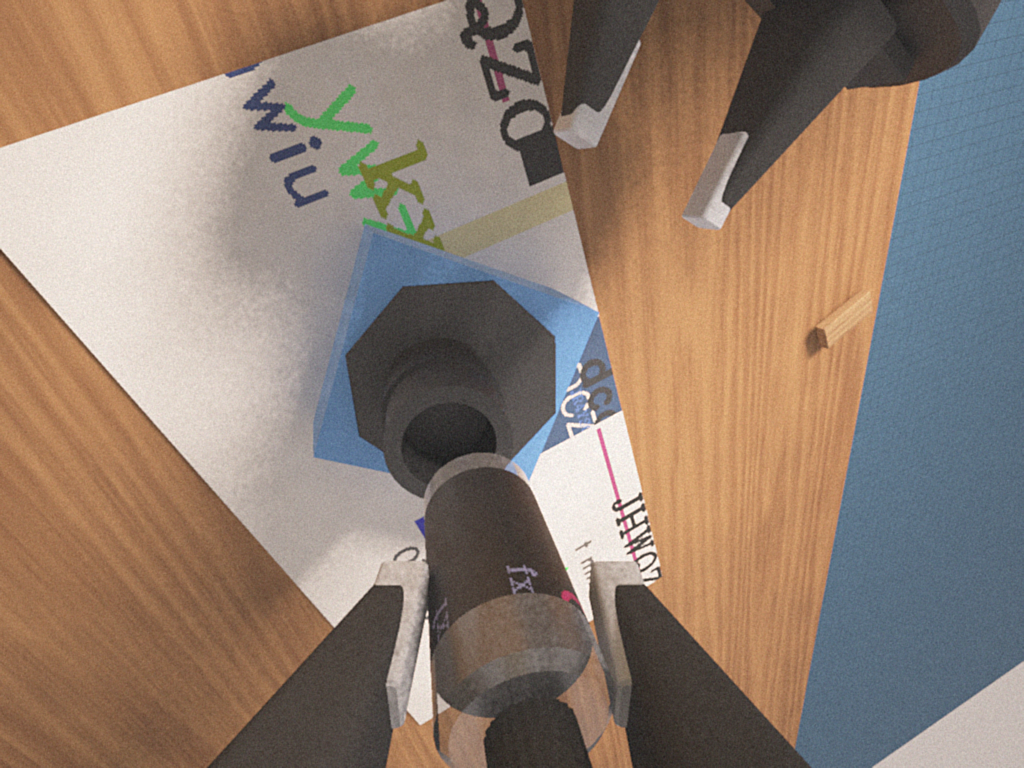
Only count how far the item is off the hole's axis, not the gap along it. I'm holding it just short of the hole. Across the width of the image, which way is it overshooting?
To the right.
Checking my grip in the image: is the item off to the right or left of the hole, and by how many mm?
Right, 5.0 mm
